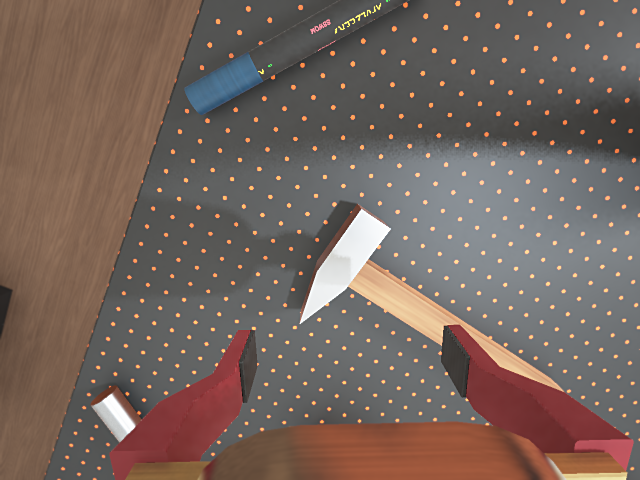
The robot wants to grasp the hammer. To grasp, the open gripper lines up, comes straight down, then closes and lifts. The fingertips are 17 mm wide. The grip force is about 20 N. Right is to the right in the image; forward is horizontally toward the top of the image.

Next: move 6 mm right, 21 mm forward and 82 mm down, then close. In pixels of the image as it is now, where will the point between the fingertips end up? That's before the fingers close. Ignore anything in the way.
[348, 241]

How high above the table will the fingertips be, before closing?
9 mm

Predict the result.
It's held firmly, and lifts cleanly.

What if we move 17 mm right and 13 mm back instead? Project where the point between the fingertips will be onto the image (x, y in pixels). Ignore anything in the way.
[388, 372]

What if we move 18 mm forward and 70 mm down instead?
[339, 252]

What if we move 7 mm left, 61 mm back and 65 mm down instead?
[327, 372]

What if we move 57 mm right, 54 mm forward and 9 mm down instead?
[496, 210]
